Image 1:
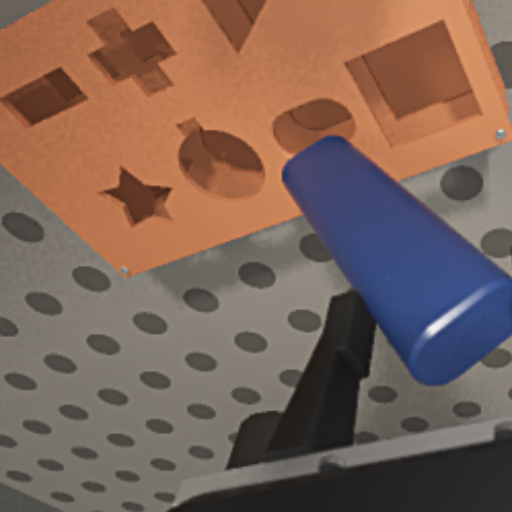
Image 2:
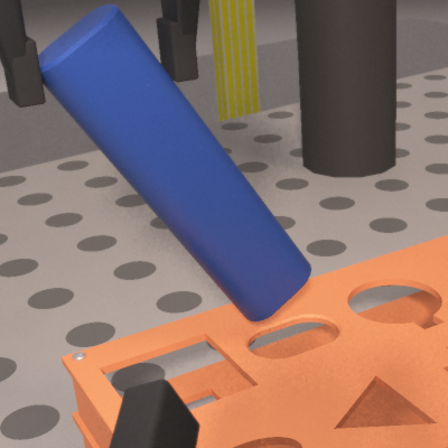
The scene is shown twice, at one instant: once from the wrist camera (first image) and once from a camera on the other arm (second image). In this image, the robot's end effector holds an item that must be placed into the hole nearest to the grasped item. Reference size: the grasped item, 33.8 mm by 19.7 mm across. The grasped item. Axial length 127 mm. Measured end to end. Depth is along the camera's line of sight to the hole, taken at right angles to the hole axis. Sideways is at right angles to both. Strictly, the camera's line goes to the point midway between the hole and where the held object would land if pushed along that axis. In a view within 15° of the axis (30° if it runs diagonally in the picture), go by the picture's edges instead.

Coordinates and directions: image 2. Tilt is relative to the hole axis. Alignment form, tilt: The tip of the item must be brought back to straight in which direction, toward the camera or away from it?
The tip must be brought back 15° toward the camera.
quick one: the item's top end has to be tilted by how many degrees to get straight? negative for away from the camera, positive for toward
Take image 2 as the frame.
-15°
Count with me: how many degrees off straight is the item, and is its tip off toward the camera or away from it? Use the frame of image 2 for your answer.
15 degrees, away from the camera.
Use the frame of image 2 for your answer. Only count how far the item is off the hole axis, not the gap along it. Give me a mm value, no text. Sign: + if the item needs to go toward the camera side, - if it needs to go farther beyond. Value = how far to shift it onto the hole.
7.0
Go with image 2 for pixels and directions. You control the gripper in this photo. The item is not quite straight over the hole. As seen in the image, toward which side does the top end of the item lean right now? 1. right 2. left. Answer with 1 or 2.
2
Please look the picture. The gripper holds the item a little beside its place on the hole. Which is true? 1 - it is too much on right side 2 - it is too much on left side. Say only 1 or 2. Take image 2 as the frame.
2
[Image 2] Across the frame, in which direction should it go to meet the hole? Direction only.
right
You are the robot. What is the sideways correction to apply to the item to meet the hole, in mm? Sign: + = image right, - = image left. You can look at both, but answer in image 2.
+5.1 mm
